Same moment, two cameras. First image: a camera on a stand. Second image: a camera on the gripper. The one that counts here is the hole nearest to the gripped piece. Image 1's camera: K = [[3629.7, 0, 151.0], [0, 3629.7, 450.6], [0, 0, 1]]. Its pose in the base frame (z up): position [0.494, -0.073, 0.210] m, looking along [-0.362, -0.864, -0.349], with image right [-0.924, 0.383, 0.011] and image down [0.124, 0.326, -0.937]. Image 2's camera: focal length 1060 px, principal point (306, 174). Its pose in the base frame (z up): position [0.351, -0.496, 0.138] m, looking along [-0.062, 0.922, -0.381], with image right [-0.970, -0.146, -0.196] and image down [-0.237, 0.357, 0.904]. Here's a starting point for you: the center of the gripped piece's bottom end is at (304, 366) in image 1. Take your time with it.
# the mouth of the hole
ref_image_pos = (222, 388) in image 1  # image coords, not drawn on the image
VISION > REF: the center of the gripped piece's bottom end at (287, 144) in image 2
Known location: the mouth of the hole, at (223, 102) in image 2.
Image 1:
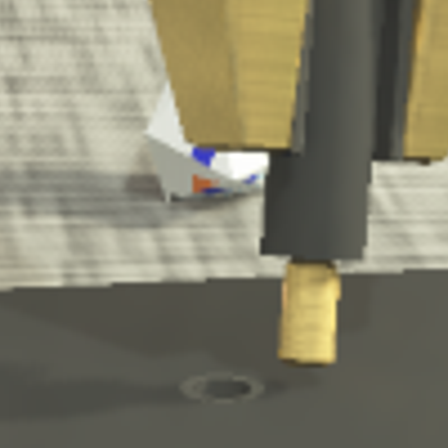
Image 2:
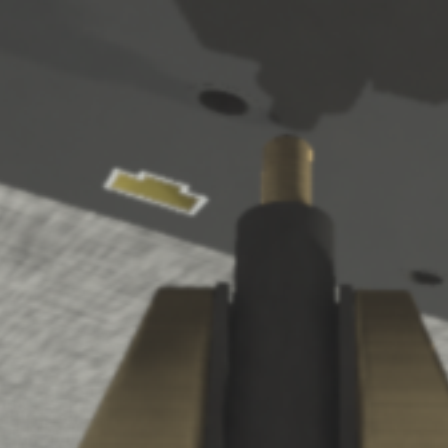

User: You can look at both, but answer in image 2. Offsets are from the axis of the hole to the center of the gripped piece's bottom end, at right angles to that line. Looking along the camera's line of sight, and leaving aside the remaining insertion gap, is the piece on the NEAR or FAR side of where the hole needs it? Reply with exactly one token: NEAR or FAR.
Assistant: FAR
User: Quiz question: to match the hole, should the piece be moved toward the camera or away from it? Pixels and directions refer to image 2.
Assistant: Toward it
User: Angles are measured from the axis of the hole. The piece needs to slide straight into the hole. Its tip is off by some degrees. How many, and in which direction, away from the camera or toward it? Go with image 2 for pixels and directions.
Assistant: 13.3 degrees, away from the camera.
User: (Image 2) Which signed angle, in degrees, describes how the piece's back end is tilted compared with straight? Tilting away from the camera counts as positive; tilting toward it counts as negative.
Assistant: -13.3°
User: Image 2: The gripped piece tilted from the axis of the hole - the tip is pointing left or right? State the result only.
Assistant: left
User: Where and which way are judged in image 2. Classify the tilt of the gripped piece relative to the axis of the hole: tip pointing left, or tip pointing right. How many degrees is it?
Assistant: left, 8.9 degrees
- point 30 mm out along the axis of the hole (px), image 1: (227, 100)
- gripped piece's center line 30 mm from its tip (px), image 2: (282, 394)
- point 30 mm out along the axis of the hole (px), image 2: (156, 364)
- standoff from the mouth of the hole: 2.1 mm
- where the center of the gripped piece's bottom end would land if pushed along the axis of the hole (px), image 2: (290, 128)
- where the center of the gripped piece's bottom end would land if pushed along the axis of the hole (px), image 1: (304, 386)
